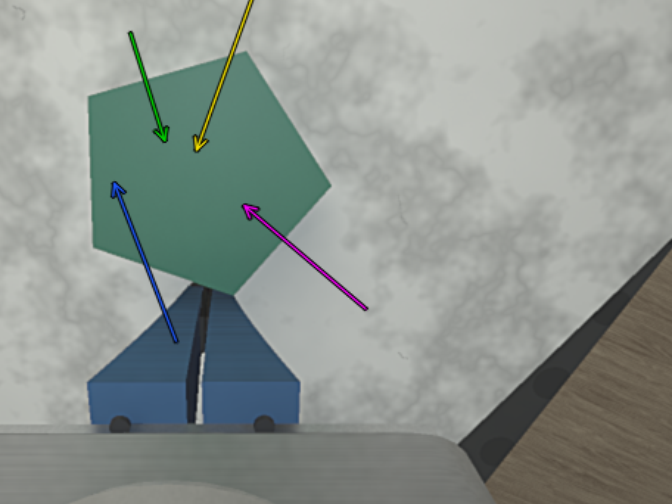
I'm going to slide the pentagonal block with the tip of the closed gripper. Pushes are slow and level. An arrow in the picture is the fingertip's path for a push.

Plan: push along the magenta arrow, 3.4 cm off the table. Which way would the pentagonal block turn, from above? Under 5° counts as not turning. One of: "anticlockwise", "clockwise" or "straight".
straight
